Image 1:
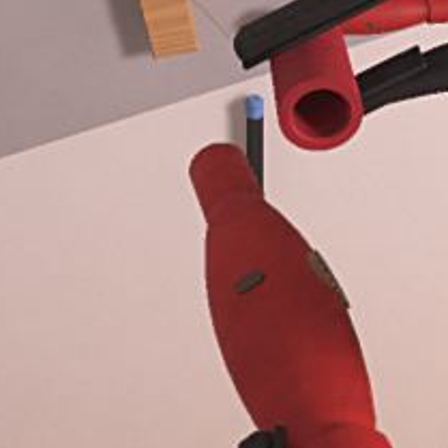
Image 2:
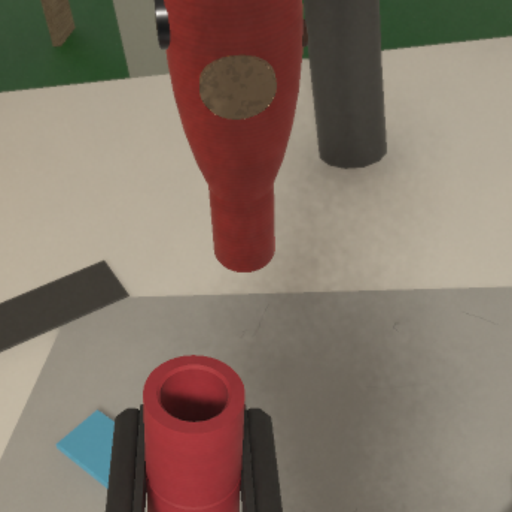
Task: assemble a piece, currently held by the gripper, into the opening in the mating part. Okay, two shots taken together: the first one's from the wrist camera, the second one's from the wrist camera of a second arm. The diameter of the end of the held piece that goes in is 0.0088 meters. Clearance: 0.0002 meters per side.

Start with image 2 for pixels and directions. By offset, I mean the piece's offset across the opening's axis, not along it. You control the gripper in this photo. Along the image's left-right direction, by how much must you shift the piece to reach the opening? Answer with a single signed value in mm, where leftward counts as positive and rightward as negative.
+6.5 mm
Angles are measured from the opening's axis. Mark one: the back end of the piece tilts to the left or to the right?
left
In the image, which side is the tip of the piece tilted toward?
Right
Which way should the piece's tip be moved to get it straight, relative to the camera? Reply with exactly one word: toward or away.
toward
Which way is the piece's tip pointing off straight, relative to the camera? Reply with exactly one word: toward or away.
away
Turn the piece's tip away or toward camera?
toward
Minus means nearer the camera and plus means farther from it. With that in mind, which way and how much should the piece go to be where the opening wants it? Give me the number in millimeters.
-15.4 mm
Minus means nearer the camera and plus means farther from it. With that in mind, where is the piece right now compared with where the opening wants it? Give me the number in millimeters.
+15.4 mm
